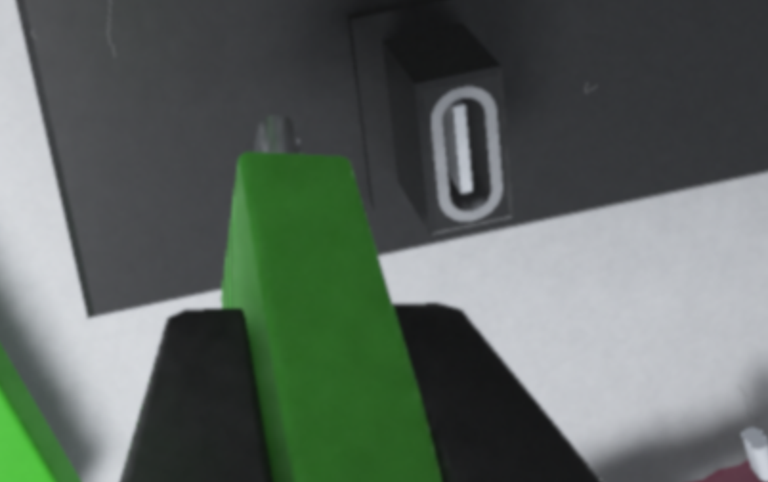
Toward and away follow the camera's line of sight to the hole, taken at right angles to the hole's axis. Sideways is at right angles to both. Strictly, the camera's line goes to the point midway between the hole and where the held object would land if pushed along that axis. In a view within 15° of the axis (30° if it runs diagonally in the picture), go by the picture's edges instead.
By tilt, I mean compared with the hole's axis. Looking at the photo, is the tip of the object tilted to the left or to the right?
To the right.
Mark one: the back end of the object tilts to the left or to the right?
left
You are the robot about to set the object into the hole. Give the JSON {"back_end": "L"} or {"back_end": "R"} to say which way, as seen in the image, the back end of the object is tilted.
{"back_end": "L"}
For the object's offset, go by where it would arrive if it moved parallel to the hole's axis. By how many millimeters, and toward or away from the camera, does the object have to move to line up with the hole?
7.0 mm away from the camera.
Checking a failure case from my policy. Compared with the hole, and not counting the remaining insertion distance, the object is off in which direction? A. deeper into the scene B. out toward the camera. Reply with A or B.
B
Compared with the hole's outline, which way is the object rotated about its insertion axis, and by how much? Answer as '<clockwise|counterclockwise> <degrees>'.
clockwise 13.8
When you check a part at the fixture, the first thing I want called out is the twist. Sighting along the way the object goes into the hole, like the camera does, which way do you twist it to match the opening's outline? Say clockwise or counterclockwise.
counterclockwise
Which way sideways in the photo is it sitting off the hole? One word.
left
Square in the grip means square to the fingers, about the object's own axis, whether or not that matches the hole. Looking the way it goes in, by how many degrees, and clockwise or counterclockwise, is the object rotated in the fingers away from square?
It's rotated 5.2° clockwise away from square.
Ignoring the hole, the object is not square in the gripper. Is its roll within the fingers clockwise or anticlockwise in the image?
Clockwise
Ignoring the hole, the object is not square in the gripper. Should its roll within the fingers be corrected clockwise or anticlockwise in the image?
Anticlockwise
